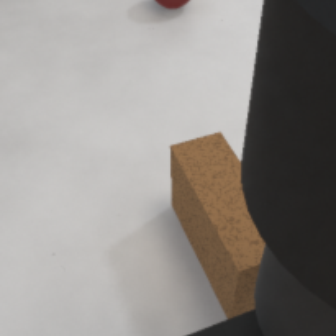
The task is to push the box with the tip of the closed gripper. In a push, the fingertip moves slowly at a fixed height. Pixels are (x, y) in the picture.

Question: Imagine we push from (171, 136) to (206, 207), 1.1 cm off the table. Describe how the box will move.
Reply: It slides along with almost no turn.
